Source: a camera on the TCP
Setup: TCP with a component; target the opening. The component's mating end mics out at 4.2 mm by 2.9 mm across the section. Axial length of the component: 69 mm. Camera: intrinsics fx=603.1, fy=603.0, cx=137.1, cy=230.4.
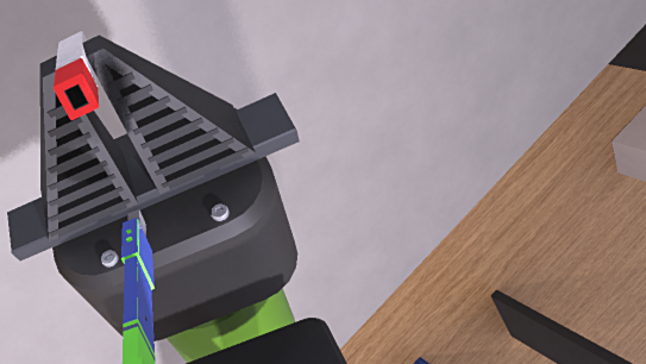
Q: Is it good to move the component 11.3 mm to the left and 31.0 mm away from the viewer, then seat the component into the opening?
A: Not yet. That move goes the wrong way. Tilt the component's back end 4° to the right and 7° away from the viewer, pivoting on its leading end. Twist it 3° anticlockwise, as seen from its back end. Move the component 11.3 mm to the left and 31.0 mm toward the viewer. Then guide it straight in.
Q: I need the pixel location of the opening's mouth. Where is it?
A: (76, 97)
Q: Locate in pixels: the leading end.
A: (137, 218)
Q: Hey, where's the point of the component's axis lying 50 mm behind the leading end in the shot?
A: (139, 345)
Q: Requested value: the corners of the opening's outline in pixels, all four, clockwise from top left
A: (65, 91), (78, 85), (87, 103), (74, 109)
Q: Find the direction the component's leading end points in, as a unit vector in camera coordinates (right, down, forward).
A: [-0.01, -0.44, 0.90]
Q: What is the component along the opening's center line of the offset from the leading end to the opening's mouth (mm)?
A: 0.5 mm
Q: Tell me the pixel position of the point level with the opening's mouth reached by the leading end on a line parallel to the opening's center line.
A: (136, 217)
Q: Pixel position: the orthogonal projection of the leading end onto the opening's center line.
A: (76, 98)
